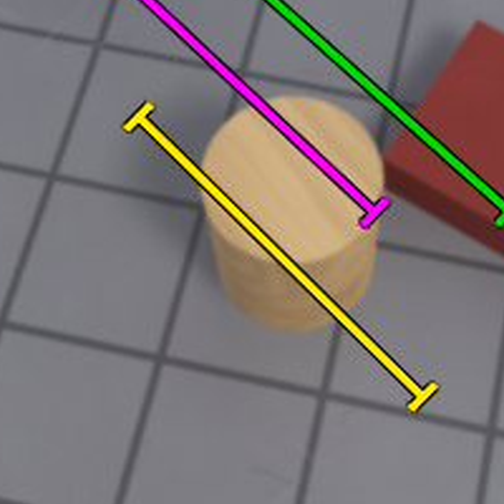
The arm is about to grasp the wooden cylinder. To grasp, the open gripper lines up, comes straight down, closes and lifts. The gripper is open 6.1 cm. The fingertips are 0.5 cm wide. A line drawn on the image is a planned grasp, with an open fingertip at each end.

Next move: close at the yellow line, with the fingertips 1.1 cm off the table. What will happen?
It's held firmly, and lifts cleanly.
